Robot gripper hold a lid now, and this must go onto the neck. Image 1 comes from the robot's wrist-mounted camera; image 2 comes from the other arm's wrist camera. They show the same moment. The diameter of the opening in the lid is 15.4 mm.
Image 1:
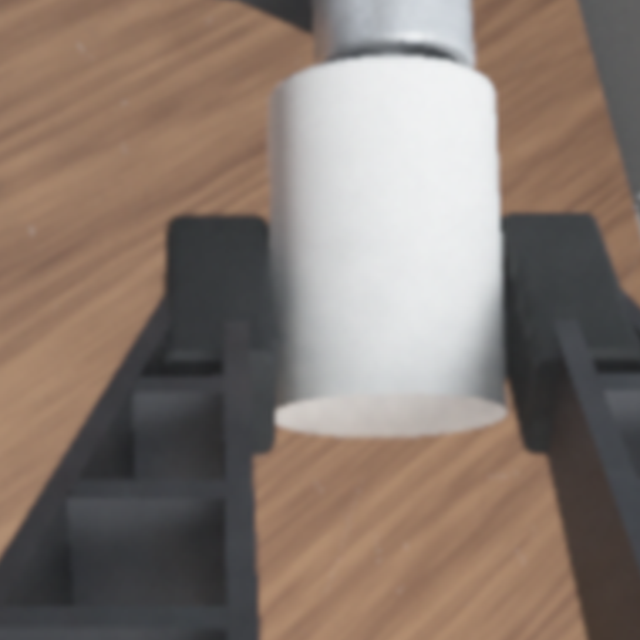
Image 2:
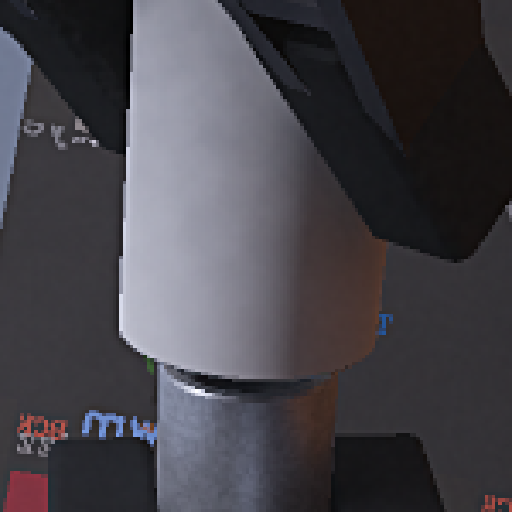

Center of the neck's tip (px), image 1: (393, 70)
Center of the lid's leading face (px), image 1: (379, 97)
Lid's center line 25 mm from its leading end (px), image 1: (387, 381)
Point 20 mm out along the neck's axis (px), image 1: (402, 287)
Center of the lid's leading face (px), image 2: (246, 333)
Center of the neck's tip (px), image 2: (248, 361)
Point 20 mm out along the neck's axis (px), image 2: (259, 107)
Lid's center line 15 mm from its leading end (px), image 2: (262, 137)
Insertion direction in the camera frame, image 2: [0.02, 0.87, 0.48]
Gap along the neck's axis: 3 mm
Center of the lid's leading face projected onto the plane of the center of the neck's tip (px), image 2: (244, 374)
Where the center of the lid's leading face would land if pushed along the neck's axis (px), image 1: (378, 61)

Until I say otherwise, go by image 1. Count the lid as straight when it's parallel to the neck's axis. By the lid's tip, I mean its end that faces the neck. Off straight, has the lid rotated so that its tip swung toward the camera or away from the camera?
Toward the camera

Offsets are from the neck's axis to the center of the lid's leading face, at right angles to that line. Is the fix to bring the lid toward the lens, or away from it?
Away from the lens, 2 mm.
